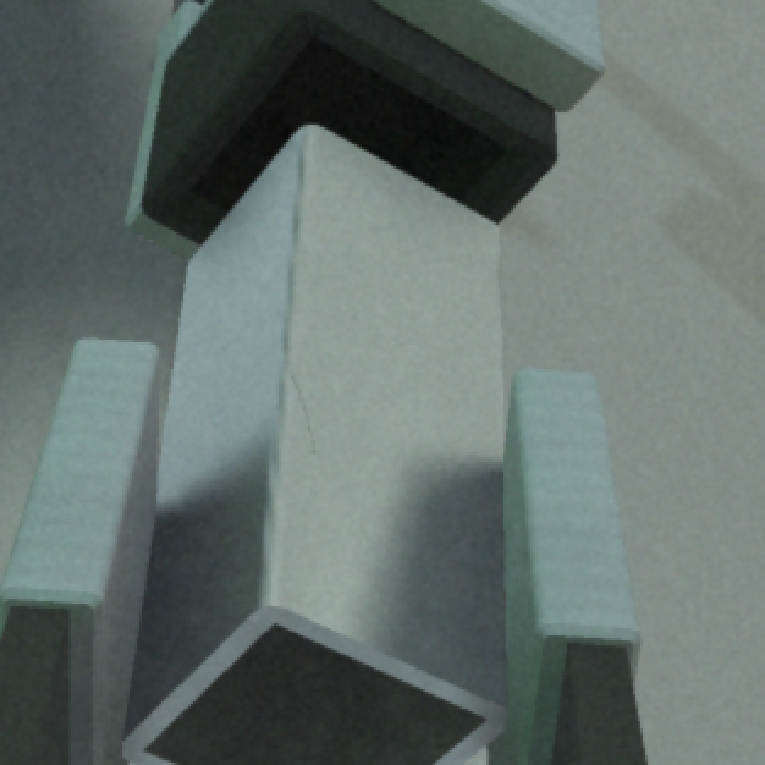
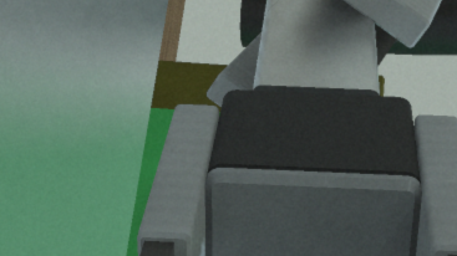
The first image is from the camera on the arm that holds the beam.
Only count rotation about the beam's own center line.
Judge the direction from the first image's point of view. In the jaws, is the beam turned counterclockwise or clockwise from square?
clockwise
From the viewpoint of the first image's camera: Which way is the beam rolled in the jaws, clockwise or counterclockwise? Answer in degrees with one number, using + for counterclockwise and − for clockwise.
-31
